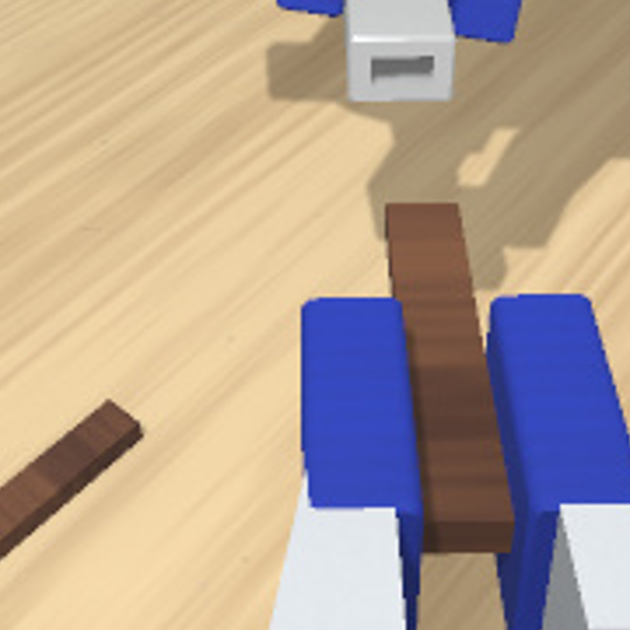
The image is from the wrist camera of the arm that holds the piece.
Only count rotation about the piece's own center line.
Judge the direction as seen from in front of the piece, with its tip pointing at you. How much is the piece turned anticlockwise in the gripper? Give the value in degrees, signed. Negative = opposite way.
0

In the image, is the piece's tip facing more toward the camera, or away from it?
Away

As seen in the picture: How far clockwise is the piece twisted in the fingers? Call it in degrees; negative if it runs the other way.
0
